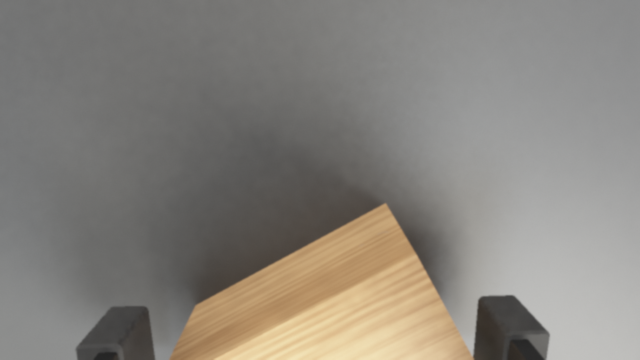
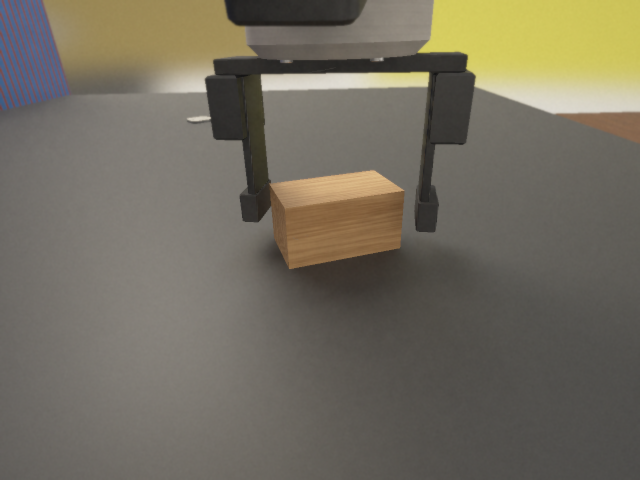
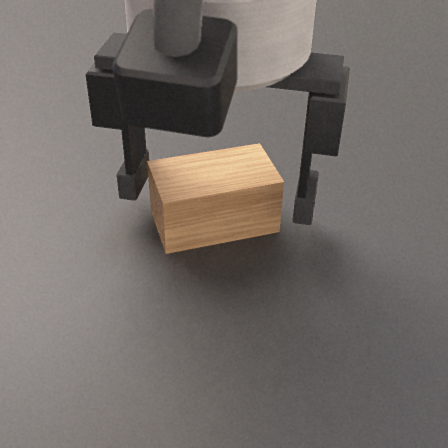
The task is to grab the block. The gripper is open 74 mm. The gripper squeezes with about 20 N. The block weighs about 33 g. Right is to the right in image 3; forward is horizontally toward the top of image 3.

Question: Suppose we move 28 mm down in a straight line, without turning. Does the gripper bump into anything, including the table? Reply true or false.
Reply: true
